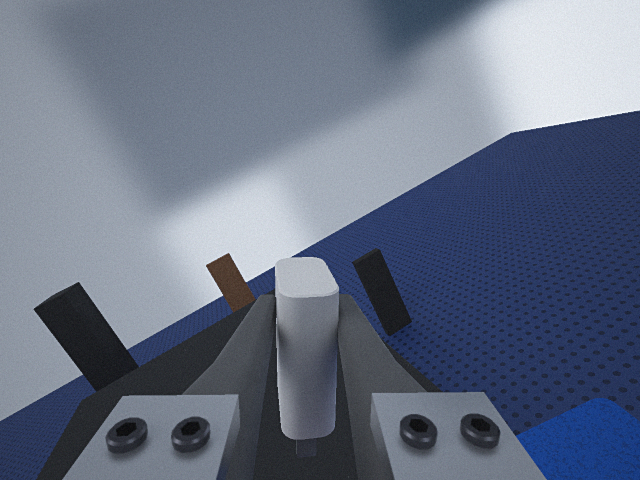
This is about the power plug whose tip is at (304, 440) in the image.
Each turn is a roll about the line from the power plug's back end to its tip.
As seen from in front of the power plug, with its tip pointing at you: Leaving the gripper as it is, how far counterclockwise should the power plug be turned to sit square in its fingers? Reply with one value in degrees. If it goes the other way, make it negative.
7
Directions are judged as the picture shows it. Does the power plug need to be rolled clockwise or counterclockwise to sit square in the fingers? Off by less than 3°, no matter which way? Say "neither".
clockwise
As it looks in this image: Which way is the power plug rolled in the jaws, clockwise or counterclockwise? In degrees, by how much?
7° counterclockwise
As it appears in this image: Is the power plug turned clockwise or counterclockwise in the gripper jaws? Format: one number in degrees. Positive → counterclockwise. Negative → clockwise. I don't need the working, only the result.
7
